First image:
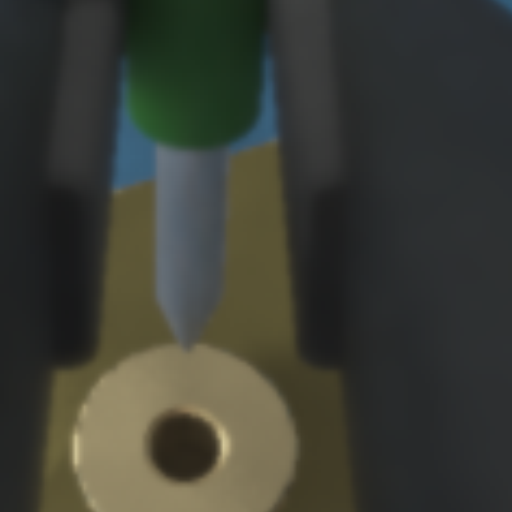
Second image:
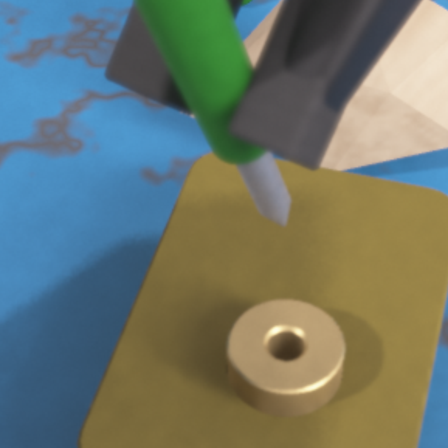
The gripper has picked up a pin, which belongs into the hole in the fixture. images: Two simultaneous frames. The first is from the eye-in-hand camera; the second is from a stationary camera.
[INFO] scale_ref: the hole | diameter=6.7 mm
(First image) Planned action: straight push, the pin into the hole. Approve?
No. Swing the pin's top 22° toward the bottom of the picture, pivoting on its leading end. Move the pin 0.8 mm left and 1.6 mm toward the bottom of the picture. Then guide it straight in.
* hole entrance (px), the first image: (185, 446)
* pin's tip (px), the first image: (187, 348)
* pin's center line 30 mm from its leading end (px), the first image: (194, 83)
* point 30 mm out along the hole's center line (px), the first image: (178, 372)
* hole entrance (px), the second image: (286, 343)
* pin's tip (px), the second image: (283, 224)
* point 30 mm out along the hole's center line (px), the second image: (292, 227)
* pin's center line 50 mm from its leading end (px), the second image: (199, 41)
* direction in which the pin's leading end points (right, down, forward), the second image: [0.21, 0.36, 0.91]
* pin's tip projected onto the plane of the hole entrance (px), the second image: (277, 347)
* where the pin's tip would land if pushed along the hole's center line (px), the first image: (193, 430)
